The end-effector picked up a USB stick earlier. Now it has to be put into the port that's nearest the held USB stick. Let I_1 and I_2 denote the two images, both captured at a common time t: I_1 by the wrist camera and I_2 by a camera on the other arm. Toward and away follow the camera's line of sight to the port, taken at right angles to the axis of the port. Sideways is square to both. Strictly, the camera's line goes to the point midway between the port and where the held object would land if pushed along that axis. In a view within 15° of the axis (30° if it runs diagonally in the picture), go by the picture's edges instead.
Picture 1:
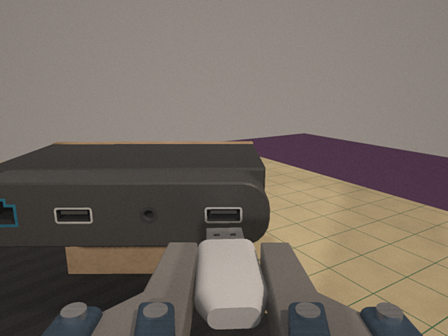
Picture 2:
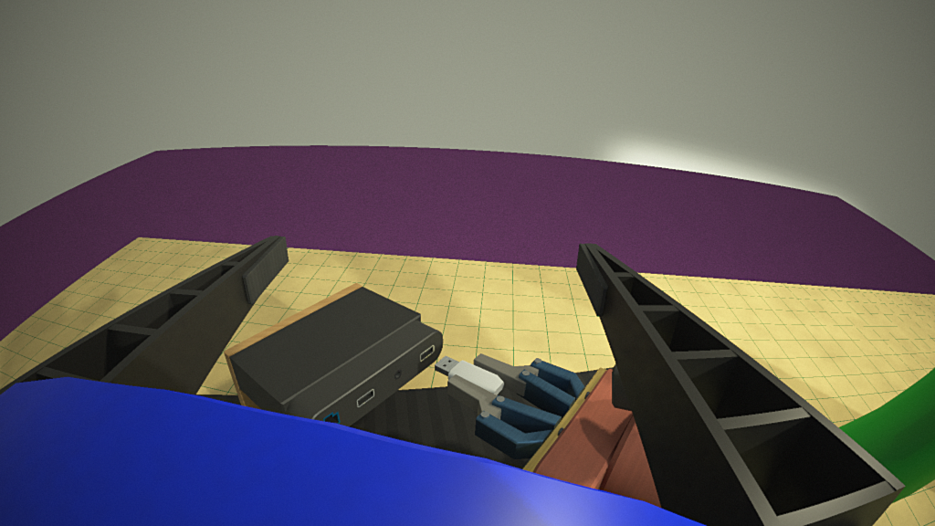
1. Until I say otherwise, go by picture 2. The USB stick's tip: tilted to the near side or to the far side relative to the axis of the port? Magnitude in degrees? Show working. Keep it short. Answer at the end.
If it were straight, the USB stick would be seen about 61° from end-on
It's seen about 63° from end-on
Its rear end leans 63 - 61 = 2° to the far side, so its tip points to the near side
So: near side, 2 deg

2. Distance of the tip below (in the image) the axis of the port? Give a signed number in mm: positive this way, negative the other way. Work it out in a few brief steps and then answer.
Tip at (439, 362), port at (427, 353)
Gap along the axis ≈ 10.4 mm
Pushed straight in, it lands at (427, 356)
Its miss has a component of 2.8 px toward the bottom of the picture
Scale that way ≈ 1.54 px/mm
Offset = 2.8 / 1.54 = 1.8 mm
So: +1.8

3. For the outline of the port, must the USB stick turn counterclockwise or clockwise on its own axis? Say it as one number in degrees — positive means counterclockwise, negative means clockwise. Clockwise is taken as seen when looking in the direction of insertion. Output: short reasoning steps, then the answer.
Across its tip, its midline runs from (434, 367) to (445, 358)
Matched to the port, that would run from (434, 367) to (445, 358)
So it's rolled about 0°
So: 0

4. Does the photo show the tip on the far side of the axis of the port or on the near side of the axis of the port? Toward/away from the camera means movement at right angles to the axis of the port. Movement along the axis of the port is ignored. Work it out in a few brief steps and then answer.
Picture 2: tip at (439, 362), port at (427, 353)
Picture 1: tip at (224, 233), port at (223, 215)
Let g be the gap along the axis, d the offset away from picture 2's camera, and s the offset downward in picture 2
s ≈ 1.8 mm
In picture 2 it looks 9.9 mm out along the axis: 0.86 g + 0.51 d = 9.9
In picture 1 it looks 0.0 mm across the axis (right is positive): 0.68 d - 0.74 s = 0.0
Solving: g = 10.4 mm, d = 2.0 mm
So: far side

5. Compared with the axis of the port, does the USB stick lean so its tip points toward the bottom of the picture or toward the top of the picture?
down

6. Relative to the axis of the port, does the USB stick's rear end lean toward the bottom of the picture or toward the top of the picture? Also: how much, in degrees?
up, 2 deg
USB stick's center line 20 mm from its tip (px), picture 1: (227, 263)
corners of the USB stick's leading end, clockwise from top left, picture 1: (206, 227), (241, 227), (241, 239), (206, 240)
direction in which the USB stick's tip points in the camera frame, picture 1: [-0.05, -0.24, 0.97]
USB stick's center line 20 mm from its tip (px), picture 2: (466, 374)
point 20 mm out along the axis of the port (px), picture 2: (452, 365)
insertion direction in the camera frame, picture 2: [-0.81, -0.29, 0.51]
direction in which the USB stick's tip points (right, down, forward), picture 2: [-0.84, -0.27, 0.48]
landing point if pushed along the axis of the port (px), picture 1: (223, 221)

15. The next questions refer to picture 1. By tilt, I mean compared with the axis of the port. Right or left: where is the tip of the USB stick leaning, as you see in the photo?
left

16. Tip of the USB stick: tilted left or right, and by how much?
Left by 2°

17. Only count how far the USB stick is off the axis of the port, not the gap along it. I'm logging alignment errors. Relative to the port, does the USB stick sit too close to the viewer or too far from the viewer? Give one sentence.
It sits too far from the viewer.
